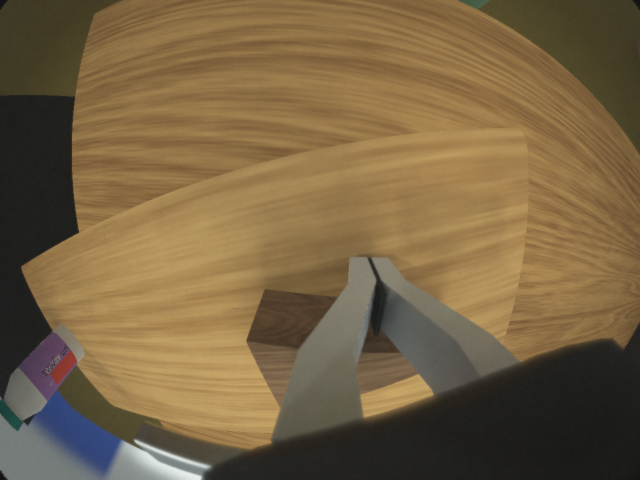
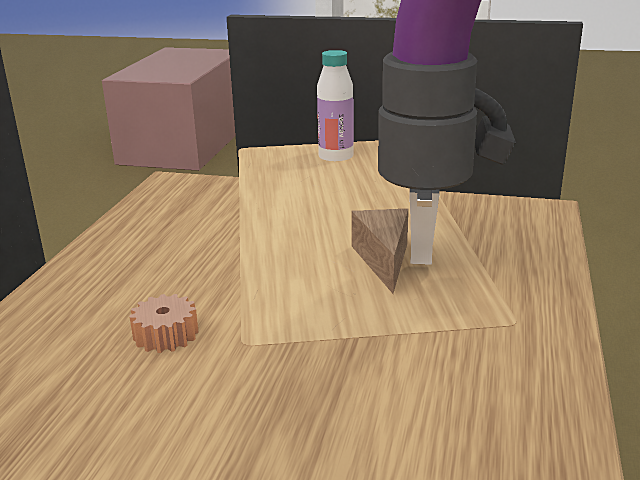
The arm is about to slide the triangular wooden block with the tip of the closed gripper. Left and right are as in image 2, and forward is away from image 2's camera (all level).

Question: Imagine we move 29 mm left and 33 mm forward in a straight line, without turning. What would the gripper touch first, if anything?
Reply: The triangular wooden block
